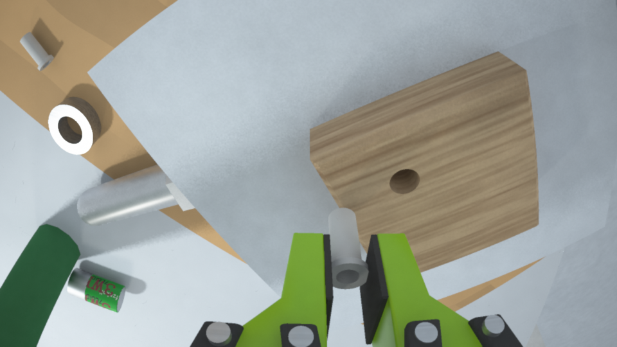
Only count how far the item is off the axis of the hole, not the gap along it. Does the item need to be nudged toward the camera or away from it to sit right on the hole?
Toward it

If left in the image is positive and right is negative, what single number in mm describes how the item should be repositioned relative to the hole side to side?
-20.6 mm
